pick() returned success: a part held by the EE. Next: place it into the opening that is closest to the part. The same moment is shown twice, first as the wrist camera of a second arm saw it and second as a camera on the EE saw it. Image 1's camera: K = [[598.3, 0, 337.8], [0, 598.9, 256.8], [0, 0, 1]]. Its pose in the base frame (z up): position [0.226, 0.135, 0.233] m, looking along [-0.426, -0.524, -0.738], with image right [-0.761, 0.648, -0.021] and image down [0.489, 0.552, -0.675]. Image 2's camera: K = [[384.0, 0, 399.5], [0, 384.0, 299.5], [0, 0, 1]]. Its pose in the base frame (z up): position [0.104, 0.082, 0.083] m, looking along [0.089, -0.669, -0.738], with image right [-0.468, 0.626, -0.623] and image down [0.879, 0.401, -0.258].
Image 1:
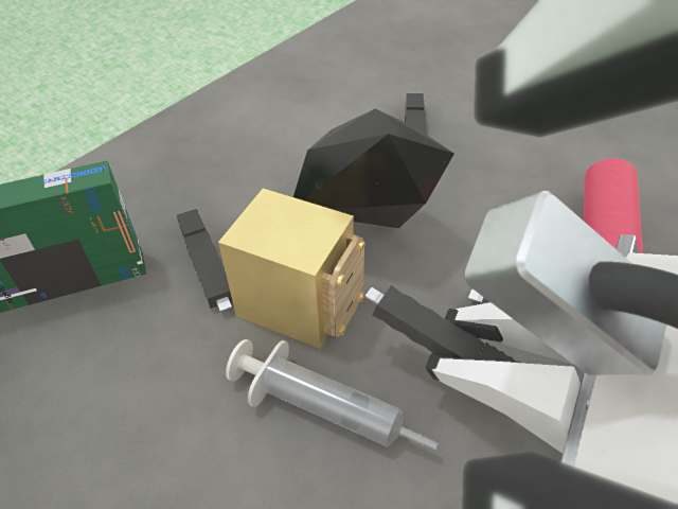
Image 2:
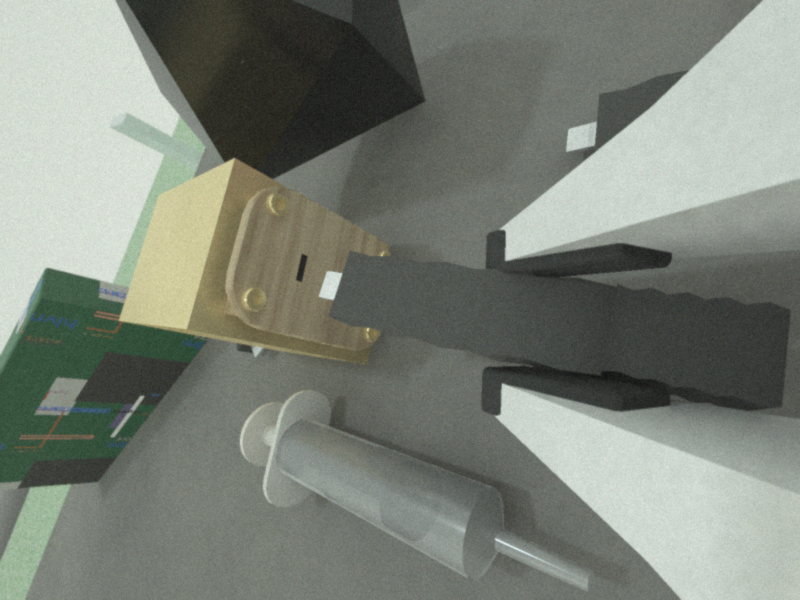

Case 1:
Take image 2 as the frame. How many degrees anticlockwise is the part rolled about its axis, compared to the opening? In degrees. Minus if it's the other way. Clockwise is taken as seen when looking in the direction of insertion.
-3
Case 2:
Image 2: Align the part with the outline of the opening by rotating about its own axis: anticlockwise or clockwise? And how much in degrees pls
anticlockwise, 3°
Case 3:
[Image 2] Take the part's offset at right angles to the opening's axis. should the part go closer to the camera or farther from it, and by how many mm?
farther from the camera, 2.5 mm
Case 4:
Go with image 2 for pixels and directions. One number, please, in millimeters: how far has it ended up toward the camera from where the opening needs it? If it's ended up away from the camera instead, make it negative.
+2.5 mm
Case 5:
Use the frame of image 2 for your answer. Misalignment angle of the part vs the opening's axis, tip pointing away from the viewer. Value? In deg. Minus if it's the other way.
-10
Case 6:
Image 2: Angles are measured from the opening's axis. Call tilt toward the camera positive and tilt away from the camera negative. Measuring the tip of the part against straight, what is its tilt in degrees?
+10°
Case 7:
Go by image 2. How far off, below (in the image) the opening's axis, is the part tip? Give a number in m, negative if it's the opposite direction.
0.0039
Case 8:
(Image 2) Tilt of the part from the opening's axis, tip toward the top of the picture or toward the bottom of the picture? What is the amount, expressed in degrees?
up, 10°
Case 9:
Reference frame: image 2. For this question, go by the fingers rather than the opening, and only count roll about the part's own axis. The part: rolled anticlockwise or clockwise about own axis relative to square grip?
clockwise
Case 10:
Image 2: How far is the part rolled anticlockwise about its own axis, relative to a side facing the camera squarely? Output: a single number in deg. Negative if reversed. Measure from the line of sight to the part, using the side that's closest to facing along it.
-13
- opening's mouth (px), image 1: (349, 278)
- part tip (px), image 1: (368, 291)
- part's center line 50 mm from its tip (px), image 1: (471, 355)
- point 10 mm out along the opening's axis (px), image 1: (370, 285)
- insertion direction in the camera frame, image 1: [-0.91, -0.30, 0.30]
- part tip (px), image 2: (324, 284)
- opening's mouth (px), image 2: (301, 267)
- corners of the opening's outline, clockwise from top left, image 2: (301, 253), (308, 255), (302, 282), (295, 280)
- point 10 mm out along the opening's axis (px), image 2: (330, 265)
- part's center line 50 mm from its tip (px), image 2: (591, 332)
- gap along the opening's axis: 0.0108 m
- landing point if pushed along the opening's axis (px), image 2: (293, 285)
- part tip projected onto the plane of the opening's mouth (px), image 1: (345, 284)
